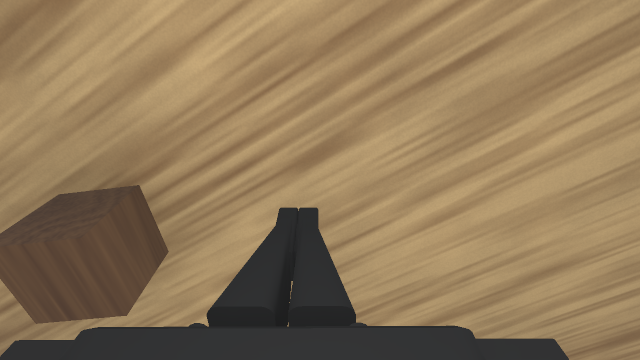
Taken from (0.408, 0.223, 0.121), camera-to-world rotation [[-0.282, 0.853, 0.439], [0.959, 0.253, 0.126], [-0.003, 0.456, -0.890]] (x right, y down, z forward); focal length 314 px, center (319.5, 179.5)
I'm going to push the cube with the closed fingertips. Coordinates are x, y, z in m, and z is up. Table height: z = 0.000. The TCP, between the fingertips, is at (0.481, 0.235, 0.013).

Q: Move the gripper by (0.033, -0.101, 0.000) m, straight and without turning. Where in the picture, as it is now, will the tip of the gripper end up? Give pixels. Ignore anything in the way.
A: (46, 226)

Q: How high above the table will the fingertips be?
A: 0.013 m

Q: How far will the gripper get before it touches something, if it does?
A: About 0.058 m

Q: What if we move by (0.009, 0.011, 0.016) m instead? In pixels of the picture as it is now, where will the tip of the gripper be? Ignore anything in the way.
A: (317, 269)
